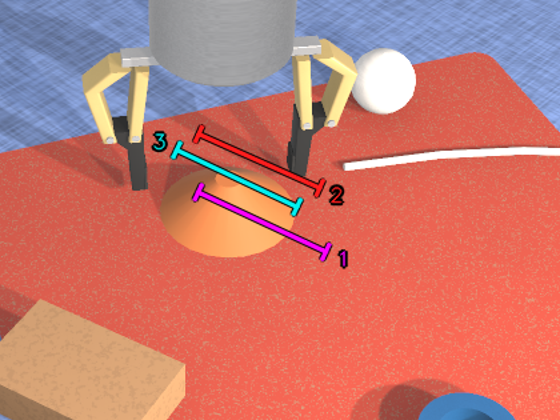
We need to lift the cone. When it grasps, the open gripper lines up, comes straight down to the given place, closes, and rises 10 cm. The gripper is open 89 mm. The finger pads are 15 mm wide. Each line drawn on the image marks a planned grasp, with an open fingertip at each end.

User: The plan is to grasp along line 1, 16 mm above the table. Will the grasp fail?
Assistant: Yes
